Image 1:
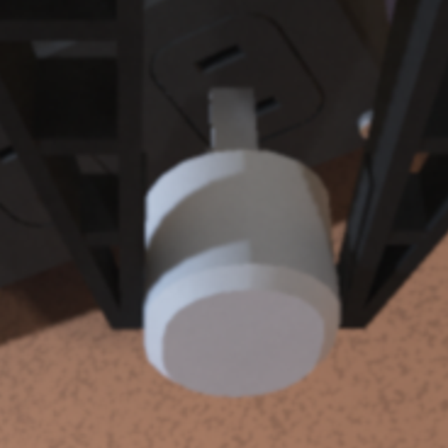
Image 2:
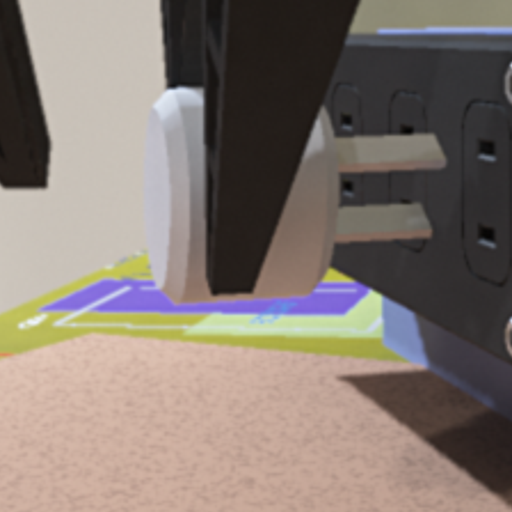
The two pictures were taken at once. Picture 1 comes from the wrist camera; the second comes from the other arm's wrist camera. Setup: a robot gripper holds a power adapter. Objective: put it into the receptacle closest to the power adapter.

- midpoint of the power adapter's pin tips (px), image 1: (228, 120)
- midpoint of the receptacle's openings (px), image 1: (238, 85)
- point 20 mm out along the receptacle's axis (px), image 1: (244, 183)
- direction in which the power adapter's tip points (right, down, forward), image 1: [0.00, -0.86, 0.50]
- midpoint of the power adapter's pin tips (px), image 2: (434, 186)
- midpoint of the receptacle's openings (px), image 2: (486, 192)
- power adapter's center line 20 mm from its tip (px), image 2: (303, 192)
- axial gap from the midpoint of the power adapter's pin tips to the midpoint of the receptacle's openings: 7 mm
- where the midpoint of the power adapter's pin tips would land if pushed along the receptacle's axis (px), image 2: (482, 183)
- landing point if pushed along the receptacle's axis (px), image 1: (226, 84)
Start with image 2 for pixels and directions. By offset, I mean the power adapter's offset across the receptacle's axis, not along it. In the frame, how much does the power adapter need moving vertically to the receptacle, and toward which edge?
1 mm, toward the bottom edge
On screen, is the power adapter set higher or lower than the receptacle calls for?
higher
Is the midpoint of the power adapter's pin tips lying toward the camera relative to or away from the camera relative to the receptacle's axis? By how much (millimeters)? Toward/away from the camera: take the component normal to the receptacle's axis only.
1 mm away
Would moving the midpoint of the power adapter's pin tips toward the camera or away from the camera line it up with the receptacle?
toward
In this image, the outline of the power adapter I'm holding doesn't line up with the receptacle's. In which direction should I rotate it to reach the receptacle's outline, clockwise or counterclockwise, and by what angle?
Counterclockwise, 32°.
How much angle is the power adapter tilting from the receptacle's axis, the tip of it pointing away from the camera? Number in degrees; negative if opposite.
0
